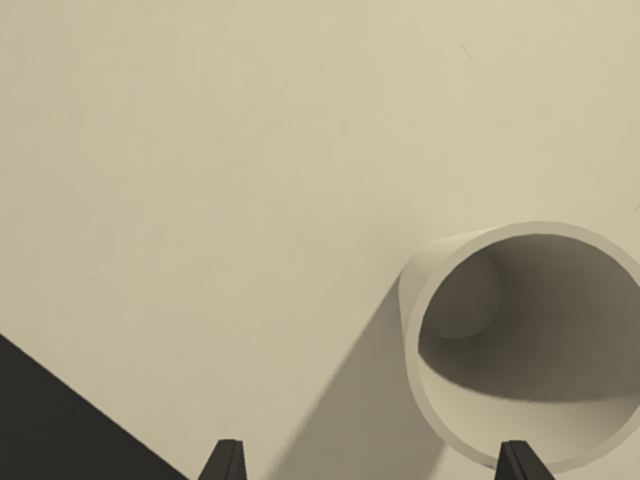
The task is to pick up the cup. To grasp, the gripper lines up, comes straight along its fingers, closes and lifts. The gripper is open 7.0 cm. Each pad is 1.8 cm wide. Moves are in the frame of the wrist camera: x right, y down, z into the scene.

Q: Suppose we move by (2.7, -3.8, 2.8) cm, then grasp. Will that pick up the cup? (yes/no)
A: yes

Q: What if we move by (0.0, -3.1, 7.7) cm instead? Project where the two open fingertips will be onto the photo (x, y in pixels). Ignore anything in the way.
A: (273, 309) and (429, 308)
